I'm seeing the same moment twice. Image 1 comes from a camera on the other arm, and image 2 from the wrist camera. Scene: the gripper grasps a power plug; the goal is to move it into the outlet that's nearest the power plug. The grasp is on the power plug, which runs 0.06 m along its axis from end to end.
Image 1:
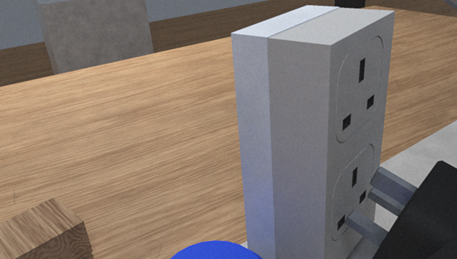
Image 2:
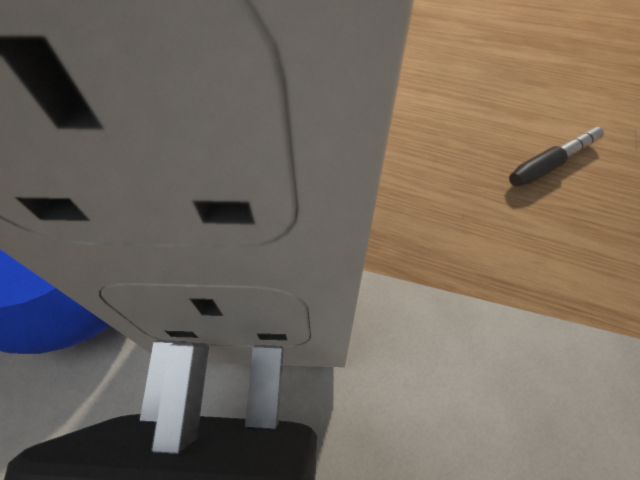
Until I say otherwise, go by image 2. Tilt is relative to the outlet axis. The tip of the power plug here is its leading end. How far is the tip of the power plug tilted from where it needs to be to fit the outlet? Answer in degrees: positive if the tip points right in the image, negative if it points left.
-5°

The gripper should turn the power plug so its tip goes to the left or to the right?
So the tip goes to the right.

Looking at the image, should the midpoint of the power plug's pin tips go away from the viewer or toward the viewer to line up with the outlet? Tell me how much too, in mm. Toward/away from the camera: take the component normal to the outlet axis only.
away, 4.2 mm

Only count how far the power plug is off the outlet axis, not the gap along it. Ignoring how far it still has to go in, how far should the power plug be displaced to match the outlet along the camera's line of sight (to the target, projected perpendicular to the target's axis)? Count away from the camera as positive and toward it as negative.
+4.2 mm

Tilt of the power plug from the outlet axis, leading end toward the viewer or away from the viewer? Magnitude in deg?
toward, 17°

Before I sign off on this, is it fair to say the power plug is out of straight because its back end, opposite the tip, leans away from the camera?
Yes

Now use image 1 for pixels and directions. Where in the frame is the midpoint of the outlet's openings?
[353, 191]

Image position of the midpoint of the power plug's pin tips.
[368, 187]

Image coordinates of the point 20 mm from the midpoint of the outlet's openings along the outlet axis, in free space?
[400, 207]

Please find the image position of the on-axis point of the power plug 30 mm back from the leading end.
[437, 230]

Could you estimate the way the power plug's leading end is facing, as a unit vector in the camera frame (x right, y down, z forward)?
[-0.74, -0.49, 0.45]

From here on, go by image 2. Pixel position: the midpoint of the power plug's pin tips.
[205, 342]

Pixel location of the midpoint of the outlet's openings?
[216, 321]

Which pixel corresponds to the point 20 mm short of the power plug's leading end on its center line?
[190, 457]

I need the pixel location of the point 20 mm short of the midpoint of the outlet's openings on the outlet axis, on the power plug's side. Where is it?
[195, 424]

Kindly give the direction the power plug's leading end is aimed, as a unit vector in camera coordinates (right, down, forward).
[0.05, -0.96, 0.28]

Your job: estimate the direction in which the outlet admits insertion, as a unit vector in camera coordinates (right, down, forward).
[0.03, -0.83, 0.56]

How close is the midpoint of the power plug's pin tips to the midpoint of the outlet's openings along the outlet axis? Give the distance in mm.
6.1 mm

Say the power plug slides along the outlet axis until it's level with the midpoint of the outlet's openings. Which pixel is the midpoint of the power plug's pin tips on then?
[211, 313]

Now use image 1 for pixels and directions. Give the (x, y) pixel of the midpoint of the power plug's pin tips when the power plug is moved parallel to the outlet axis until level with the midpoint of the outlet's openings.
[354, 183]
